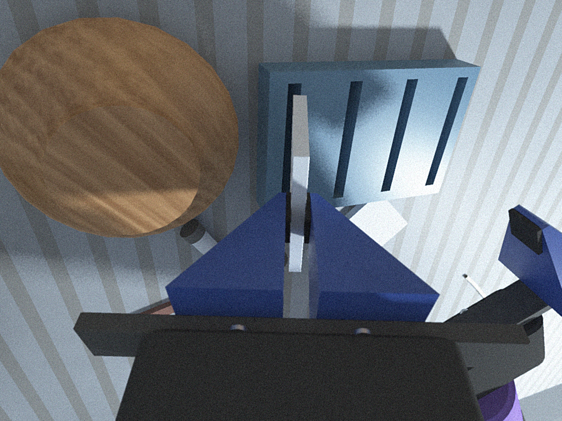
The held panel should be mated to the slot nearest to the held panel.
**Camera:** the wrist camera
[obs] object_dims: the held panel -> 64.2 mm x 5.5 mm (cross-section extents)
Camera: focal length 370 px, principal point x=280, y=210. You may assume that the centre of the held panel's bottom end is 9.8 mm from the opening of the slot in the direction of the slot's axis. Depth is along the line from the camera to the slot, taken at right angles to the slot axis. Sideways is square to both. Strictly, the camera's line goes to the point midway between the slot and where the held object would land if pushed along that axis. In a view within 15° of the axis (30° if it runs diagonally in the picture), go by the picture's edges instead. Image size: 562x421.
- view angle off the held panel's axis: 36 degrees
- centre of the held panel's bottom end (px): x=297, y=157
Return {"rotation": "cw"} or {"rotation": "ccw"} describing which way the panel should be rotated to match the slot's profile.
{"rotation": "cw"}
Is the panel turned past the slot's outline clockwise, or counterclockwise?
counterclockwise
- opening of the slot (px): x=290, y=150
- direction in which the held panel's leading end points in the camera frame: [0.03, -0.70, 0.71]
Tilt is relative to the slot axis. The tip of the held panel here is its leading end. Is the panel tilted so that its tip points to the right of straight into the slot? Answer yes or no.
yes
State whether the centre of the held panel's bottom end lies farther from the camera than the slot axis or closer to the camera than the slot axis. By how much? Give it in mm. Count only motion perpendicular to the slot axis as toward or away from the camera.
0.4 mm closer
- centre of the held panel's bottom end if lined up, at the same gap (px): x=297, y=158
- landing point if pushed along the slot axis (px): x=290, y=149
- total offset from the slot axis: 0.5 mm
